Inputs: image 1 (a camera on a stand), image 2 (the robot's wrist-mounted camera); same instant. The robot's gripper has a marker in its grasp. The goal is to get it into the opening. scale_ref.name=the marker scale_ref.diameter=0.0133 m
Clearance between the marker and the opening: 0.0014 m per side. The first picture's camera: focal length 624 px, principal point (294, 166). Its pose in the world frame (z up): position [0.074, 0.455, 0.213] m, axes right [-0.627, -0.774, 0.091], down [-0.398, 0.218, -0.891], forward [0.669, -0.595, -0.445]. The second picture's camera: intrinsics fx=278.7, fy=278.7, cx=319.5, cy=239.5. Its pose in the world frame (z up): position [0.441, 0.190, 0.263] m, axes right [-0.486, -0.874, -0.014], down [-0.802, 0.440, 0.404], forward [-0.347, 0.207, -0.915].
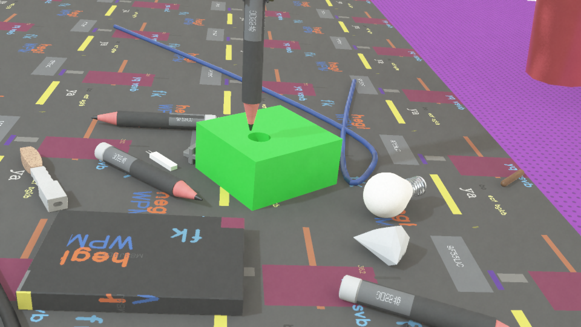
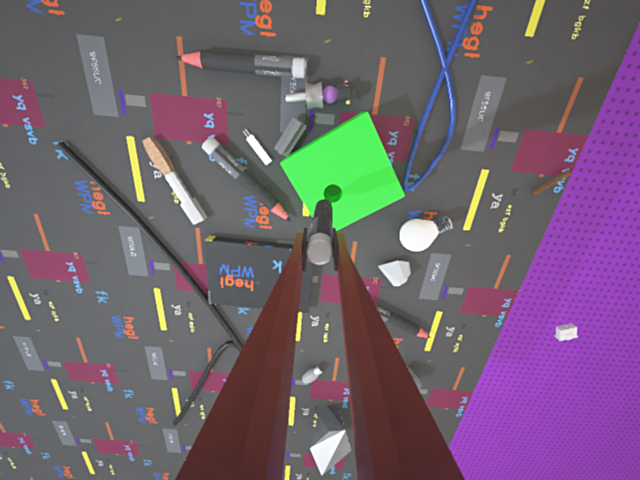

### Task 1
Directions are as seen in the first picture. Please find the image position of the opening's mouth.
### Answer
(259, 137)

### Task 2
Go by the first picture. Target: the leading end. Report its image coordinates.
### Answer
(250, 130)

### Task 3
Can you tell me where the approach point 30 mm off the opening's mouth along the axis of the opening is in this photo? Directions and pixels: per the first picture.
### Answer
(262, 96)

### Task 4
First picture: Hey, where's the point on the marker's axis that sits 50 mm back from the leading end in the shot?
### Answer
(252, 58)

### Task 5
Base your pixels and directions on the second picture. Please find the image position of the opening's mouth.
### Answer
(332, 193)

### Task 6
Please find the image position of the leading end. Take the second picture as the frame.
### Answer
(324, 200)

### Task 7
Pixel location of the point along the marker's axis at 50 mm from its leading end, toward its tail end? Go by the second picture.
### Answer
(322, 219)

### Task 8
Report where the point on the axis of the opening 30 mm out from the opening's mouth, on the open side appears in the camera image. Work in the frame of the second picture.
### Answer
(334, 204)

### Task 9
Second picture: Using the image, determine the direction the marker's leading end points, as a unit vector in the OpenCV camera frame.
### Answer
[0.04, -0.38, 0.93]

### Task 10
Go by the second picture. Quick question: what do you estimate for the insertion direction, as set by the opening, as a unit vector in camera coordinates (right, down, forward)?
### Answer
[0.01, -0.40, 0.91]

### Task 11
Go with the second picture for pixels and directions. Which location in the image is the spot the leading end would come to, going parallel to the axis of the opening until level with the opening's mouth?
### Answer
(324, 198)

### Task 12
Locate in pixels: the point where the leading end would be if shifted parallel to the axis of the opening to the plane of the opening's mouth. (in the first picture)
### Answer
(250, 139)

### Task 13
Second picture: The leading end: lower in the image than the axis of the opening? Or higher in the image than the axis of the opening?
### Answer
lower

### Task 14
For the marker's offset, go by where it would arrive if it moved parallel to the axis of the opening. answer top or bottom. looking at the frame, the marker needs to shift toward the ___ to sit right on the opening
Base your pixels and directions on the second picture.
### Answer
top

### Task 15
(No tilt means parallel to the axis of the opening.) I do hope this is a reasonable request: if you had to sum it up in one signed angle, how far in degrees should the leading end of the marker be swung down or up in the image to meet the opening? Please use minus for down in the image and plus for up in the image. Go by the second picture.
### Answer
+2°

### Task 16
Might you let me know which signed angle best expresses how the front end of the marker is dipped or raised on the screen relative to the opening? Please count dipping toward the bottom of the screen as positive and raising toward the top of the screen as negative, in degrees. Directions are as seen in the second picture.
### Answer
+2°

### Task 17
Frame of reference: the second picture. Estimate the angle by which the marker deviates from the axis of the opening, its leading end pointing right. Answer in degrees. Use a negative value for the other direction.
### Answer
1

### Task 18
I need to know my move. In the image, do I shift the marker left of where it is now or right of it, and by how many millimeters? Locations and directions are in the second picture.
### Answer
Right of it, 7 mm

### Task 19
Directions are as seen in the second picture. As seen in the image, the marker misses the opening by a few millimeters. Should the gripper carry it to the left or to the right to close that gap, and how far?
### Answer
To the right, 7 mm

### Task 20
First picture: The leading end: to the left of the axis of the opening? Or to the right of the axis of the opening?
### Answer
left
